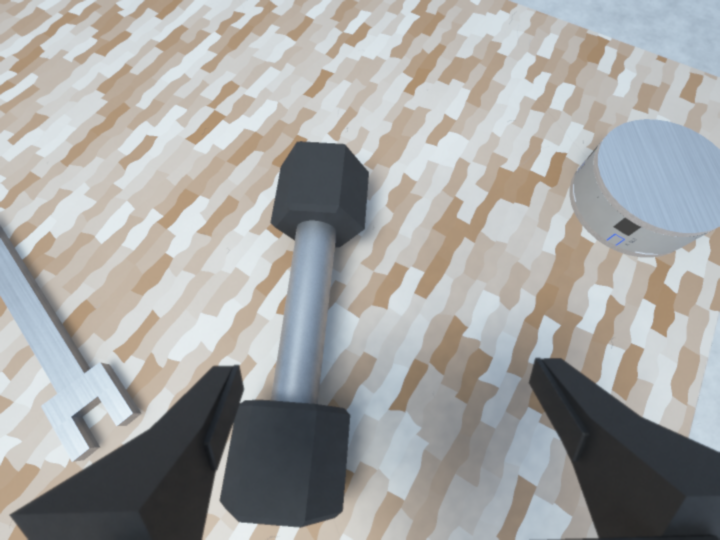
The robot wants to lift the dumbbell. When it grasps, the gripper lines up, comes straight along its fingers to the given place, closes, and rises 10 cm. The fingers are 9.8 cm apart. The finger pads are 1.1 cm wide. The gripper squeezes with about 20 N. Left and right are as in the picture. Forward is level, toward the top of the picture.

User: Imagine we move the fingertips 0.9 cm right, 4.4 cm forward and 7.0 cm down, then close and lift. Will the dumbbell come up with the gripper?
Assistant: No

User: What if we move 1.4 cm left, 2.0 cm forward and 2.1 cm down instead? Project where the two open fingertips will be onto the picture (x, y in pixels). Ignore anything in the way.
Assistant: (229, 331) and (468, 326)

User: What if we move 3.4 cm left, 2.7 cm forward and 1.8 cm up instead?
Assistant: (130, 283) and (436, 277)

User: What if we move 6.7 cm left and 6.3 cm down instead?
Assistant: (141, 391) and (341, 386)
